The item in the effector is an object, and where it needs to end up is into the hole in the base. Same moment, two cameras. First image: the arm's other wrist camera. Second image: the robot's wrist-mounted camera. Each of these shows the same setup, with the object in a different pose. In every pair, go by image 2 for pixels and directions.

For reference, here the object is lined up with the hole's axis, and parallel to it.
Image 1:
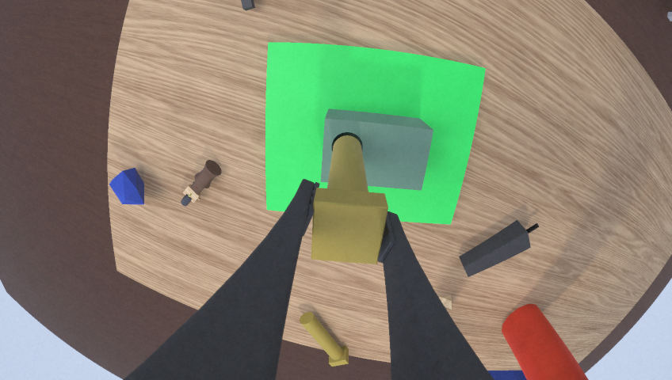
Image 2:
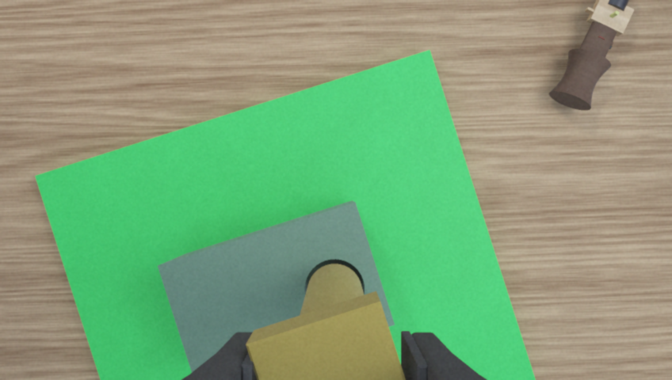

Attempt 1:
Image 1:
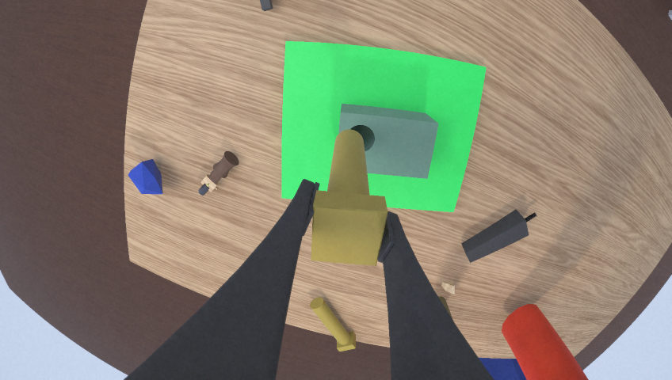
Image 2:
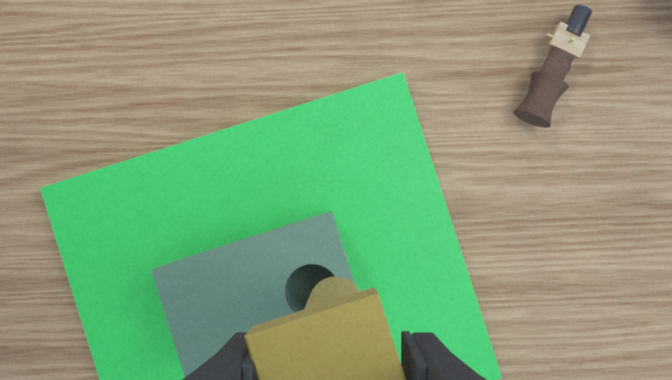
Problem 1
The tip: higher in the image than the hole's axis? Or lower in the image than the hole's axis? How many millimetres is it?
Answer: lower, 0.6 mm
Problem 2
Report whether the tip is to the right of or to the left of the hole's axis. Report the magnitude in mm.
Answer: right, 10.4 mm
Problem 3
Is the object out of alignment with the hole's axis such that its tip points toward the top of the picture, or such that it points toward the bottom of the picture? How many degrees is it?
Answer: down, 2°
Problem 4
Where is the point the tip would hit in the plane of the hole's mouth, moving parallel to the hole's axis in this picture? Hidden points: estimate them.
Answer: (335, 292)

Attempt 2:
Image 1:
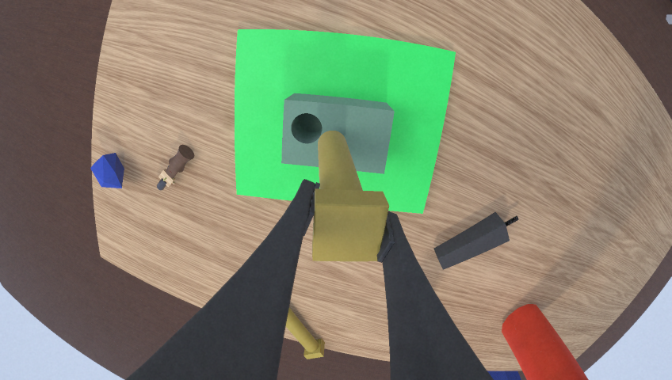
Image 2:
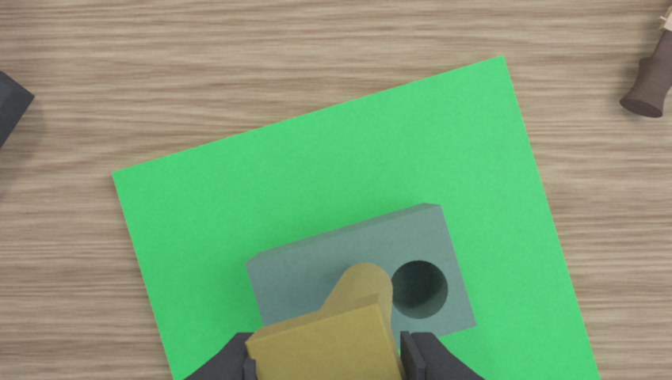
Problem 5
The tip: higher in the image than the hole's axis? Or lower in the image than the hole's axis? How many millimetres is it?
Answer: higher, 1.5 mm
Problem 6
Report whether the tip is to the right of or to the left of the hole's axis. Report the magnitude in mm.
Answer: left, 22.0 mm
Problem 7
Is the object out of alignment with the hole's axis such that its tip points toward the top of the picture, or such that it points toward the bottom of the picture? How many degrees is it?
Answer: 0°
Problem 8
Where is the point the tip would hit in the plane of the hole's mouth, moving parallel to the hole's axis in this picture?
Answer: (364, 286)

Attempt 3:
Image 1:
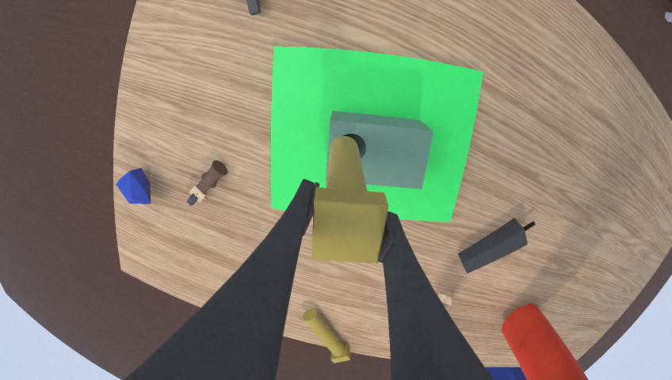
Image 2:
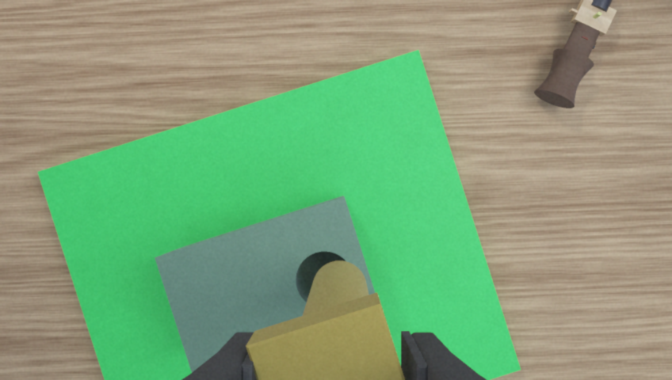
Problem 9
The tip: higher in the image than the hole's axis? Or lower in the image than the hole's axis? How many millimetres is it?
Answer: lower, 0.7 mm
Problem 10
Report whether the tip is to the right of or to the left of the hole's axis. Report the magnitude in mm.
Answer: right, 6.2 mm
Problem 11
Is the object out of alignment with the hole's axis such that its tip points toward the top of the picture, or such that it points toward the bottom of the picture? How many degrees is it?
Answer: up, 1°
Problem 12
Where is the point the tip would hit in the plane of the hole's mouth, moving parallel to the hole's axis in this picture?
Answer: (339, 281)

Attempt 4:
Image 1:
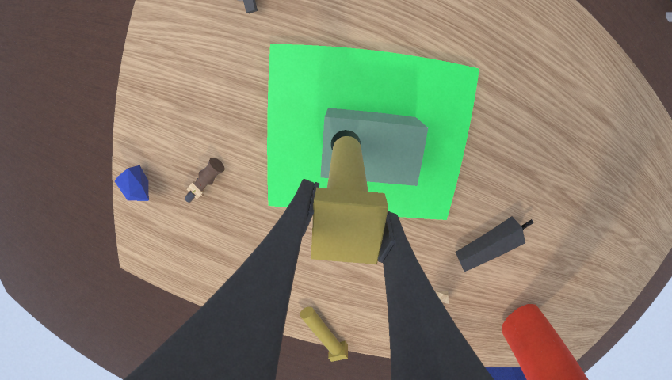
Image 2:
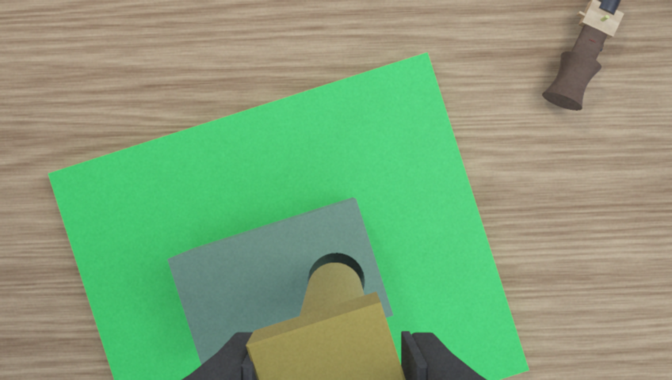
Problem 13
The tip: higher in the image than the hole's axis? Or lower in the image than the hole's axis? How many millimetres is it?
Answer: lower, 0.8 mm
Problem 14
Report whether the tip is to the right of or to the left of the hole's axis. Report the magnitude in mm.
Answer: left, 0.6 mm
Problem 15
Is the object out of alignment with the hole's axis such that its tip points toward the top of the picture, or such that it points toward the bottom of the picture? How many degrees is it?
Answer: 0°
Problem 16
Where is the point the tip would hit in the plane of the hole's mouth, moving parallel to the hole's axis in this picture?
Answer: (334, 283)

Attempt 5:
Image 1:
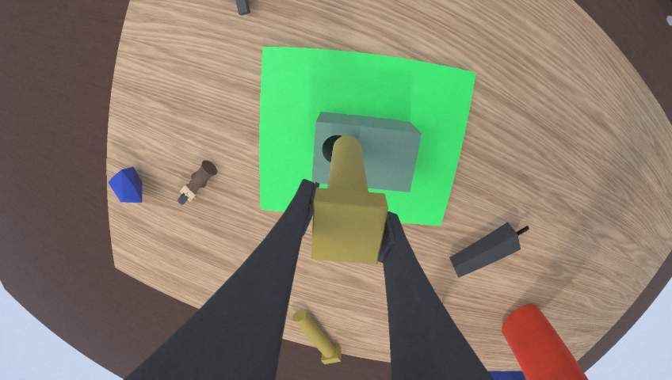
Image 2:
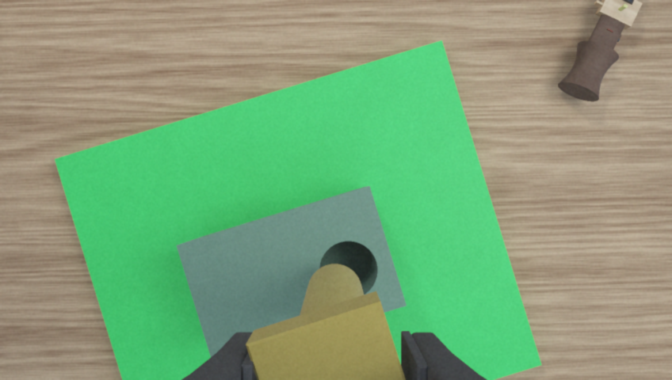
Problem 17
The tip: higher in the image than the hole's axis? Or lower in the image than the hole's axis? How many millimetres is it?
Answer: lower, 6.6 mm
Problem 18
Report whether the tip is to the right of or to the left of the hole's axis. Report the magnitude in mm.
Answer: left, 5.7 mm
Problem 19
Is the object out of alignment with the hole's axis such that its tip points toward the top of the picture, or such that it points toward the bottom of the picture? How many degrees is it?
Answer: 0°
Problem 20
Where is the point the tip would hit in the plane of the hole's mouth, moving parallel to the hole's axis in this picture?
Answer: (334, 286)
